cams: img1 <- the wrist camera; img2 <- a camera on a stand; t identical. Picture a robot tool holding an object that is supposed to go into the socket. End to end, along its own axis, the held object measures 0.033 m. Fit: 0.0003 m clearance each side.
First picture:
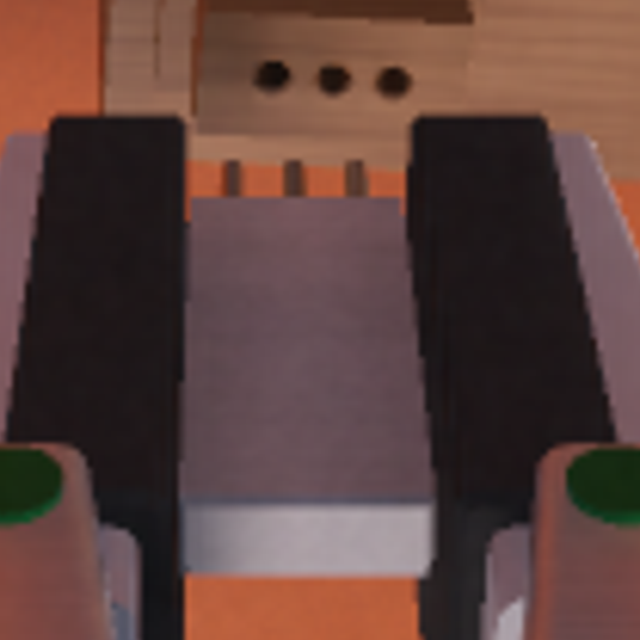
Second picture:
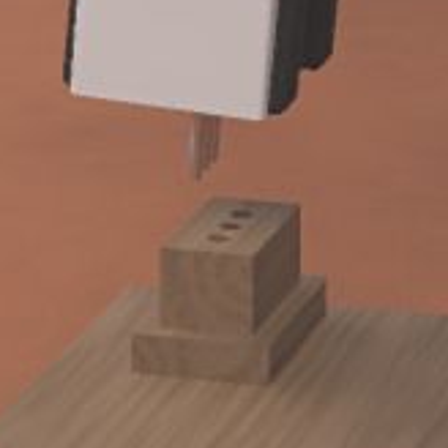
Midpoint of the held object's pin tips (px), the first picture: (293, 170)
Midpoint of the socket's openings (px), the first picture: (332, 80)
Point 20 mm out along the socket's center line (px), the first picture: (364, 296)
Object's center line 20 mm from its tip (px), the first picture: (300, 373)
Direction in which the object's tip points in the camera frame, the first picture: [0.00, -0.48, 0.88]
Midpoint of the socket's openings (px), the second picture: (231, 225)
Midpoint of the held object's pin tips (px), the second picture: (202, 168)
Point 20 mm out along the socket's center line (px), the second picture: (232, 5)
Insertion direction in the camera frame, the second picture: [0.00, 0.99, 0.14]
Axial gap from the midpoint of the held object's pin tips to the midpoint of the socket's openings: 4.3 mm
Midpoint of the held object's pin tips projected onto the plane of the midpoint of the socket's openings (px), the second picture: (202, 214)
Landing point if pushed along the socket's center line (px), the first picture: (289, 127)
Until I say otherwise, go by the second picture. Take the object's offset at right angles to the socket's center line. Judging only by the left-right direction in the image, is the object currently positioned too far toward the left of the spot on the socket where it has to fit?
Yes
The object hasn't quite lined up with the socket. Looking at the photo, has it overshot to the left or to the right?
It has overshot to the left.
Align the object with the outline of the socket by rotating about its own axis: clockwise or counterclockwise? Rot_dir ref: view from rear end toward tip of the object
Clockwise
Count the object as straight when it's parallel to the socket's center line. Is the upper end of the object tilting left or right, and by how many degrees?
Right, 6 degrees
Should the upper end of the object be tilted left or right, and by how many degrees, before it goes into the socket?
Left, 6 degrees
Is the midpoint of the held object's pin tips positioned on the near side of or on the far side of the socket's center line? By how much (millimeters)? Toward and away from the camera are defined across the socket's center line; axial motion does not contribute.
3.1 mm to the far side
